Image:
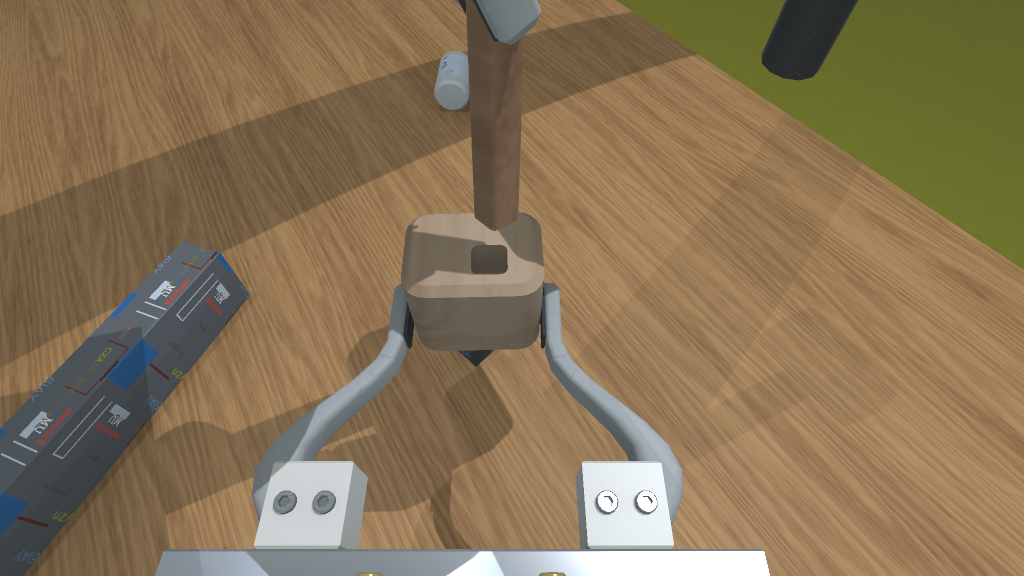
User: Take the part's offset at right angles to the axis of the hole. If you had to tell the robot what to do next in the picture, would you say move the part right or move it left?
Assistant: I'd say move it left.

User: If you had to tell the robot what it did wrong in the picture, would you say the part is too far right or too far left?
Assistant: I'd say it's too far right.

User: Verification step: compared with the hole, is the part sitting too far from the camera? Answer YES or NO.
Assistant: YES

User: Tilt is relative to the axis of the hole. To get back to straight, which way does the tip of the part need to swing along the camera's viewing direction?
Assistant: Away from the camera

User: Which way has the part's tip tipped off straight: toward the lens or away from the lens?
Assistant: Toward the lens, by 12°.

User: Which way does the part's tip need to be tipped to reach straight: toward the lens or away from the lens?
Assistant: Away from the lens, by 12°.

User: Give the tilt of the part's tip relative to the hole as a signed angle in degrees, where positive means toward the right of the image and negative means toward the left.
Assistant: -2°
